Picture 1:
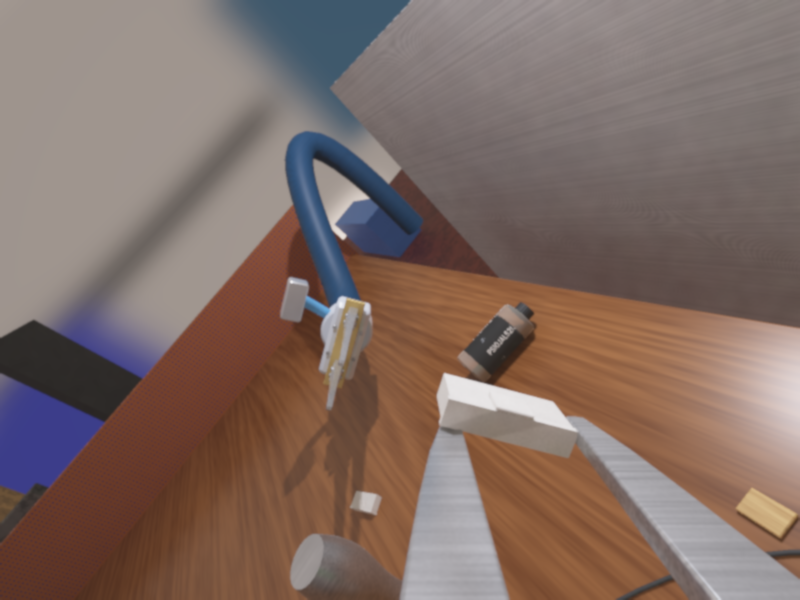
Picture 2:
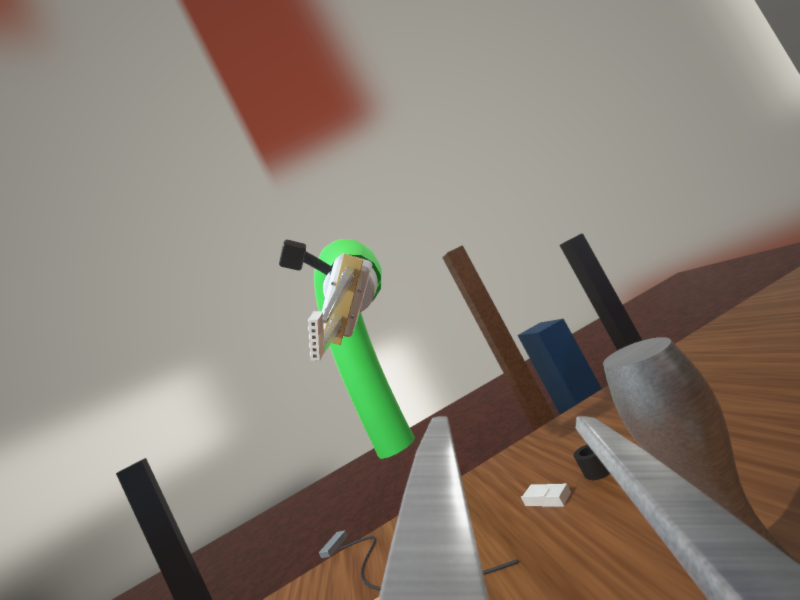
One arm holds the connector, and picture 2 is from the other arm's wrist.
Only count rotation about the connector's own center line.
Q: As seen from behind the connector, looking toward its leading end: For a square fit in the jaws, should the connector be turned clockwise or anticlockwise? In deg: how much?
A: anticlockwise, 16 degrees
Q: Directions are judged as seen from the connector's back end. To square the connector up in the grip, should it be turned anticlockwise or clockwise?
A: anticlockwise
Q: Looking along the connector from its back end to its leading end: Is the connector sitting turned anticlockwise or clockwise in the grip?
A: clockwise
